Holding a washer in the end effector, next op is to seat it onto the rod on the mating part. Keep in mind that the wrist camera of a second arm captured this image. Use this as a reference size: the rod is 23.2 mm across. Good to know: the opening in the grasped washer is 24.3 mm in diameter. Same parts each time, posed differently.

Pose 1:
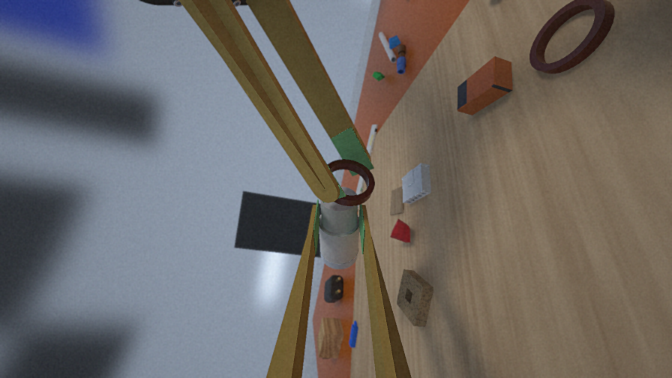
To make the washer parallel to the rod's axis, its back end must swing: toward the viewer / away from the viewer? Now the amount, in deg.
Away, 13°

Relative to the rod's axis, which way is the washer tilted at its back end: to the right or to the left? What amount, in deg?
Right, 10°
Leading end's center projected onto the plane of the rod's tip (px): [346, 195]
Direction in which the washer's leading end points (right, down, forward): [-0.17, 0.62, 0.77]
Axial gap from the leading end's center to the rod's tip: 8 mm

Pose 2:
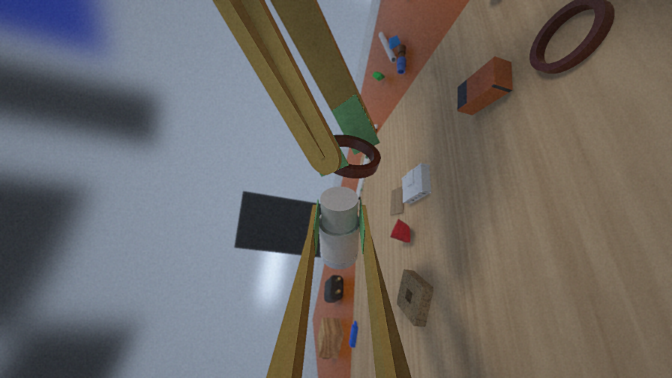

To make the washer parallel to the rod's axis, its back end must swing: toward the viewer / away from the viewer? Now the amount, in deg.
Away, 3°

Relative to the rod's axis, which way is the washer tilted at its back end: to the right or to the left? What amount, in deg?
Right, 11°
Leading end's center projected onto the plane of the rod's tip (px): [347, 202]
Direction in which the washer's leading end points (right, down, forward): [-0.19, 0.74, 0.64]
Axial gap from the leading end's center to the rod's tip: 29 mm
